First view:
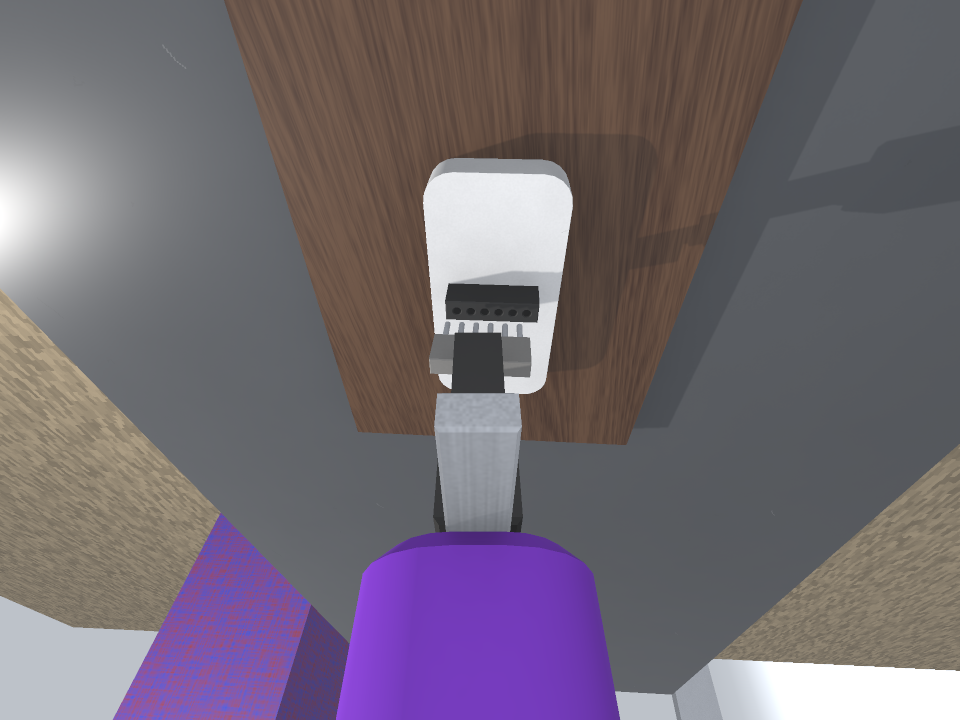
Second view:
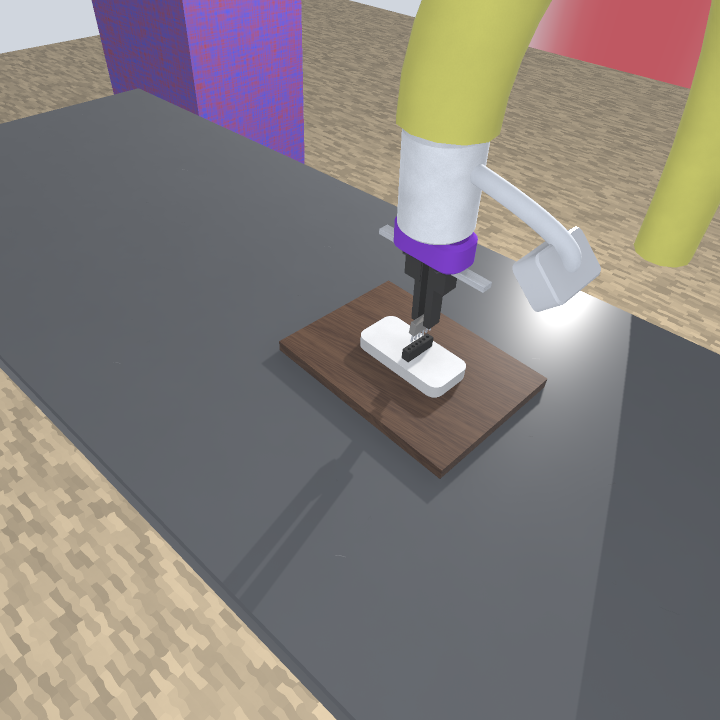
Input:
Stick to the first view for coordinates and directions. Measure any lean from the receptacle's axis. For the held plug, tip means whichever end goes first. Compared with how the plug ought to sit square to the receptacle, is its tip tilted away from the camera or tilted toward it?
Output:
Away from the camera
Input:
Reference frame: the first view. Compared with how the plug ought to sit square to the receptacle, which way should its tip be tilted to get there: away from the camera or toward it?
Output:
Toward it
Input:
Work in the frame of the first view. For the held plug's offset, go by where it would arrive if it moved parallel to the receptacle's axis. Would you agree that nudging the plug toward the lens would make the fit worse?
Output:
No
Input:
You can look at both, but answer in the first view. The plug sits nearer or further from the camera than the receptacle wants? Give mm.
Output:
Further, 0.8 mm.
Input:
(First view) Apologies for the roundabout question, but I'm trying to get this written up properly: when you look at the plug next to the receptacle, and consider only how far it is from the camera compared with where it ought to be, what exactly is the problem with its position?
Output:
It's too far from the camera
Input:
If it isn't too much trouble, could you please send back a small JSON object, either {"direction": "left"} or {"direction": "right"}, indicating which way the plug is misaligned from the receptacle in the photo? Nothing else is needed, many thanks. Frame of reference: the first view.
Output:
{"direction": "left"}
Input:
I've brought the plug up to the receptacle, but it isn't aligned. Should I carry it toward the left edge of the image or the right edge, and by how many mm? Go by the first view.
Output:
The right edge, 2.7 mm
